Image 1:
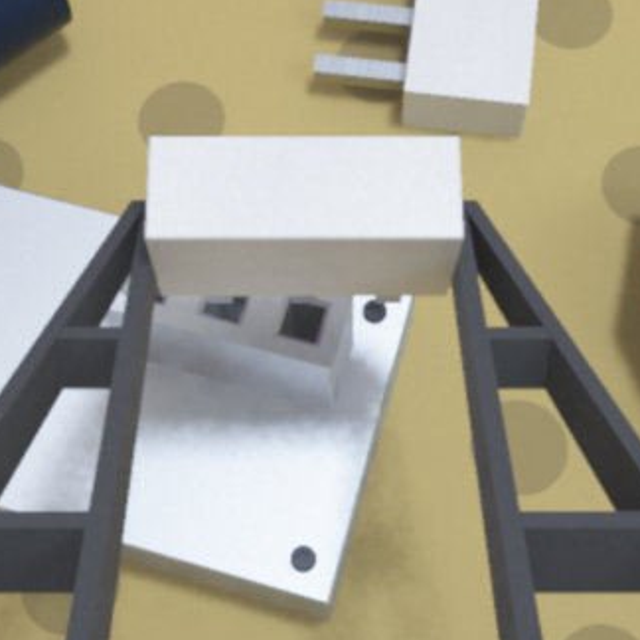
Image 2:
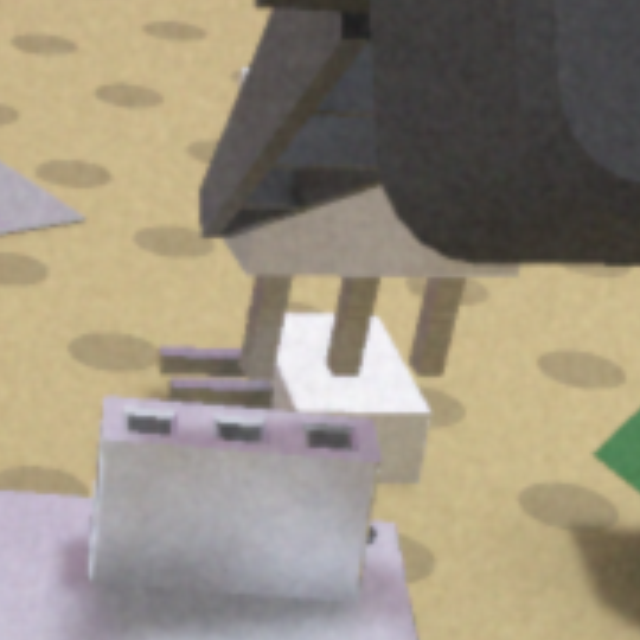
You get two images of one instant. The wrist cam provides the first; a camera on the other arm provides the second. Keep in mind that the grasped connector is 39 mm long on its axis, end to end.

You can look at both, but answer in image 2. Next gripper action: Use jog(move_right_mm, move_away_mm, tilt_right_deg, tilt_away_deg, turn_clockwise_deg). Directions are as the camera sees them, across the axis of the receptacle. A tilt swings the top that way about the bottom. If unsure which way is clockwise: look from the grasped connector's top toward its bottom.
jog(-12.1, -2.4, -3, 2, 16)
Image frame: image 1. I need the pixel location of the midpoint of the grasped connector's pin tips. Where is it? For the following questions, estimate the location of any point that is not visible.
(304, 290)
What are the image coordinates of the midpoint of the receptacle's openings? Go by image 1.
(225, 298)
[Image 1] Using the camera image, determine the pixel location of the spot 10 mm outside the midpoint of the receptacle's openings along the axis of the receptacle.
(219, 273)
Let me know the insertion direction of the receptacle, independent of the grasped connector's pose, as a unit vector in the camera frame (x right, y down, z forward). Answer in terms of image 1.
[0.03, 0.42, 0.91]
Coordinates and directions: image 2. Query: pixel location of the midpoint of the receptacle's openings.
(240, 428)
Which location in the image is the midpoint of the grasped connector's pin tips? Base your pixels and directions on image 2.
(341, 370)
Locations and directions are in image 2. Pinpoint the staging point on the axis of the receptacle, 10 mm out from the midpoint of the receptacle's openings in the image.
(249, 360)
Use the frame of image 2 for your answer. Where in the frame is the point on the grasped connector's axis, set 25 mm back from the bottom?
(378, 196)
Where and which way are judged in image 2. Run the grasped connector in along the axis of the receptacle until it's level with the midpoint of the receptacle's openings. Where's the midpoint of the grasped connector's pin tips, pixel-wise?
(332, 433)
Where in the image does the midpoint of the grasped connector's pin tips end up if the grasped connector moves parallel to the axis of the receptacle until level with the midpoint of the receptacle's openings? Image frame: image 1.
(306, 314)
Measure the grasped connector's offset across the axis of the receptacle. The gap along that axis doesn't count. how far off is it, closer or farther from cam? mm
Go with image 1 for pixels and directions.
closer, 4 mm
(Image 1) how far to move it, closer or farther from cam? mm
farther, 4 mm
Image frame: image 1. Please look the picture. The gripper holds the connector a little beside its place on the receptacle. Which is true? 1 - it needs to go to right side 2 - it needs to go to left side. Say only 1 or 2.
2
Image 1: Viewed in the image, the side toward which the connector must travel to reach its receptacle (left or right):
Left
